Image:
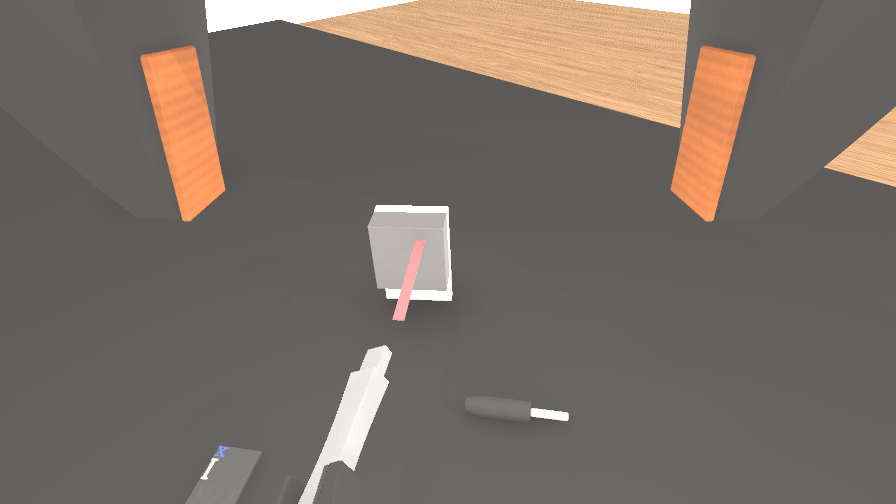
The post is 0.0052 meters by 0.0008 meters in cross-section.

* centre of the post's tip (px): x=398, y=319
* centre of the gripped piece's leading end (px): x=380, y=350
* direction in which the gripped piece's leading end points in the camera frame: [0.19, -0.62, 0.76]
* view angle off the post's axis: 45.1°
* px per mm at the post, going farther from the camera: 1.6
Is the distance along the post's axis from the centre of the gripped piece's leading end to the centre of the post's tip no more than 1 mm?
no
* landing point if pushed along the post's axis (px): x=389, y=319
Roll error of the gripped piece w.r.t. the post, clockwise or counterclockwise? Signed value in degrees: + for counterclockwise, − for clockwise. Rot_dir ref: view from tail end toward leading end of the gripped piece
27.5
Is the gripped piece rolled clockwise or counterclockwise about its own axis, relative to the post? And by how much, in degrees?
counterclockwise, 27.5°
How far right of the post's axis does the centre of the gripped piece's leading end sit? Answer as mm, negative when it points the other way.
-4
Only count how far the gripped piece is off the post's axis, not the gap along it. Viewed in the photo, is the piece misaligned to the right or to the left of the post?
Left
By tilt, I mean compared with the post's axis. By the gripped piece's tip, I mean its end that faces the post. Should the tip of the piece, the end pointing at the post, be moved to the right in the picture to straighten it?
No
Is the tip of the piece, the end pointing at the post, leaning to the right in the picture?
Yes
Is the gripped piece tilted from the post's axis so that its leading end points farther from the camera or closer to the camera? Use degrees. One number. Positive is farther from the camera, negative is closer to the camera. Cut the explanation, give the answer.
-4.0
